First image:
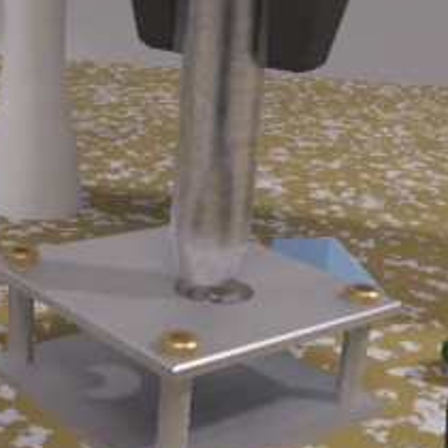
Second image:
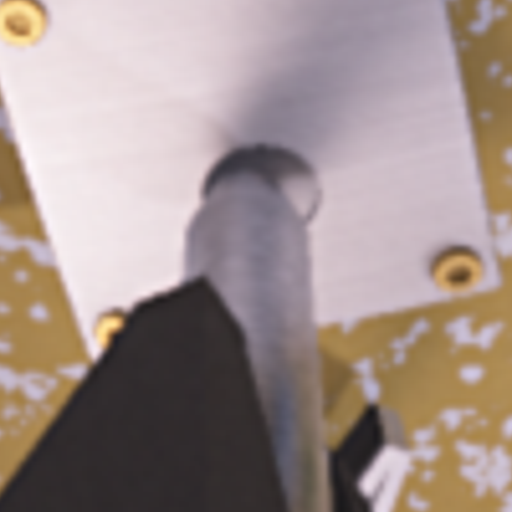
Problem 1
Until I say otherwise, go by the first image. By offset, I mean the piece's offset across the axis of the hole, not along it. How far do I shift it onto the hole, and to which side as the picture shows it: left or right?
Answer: 2 mm to the right

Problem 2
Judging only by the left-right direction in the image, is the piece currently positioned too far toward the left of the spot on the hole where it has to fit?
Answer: Yes

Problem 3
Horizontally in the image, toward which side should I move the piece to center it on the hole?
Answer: The right.
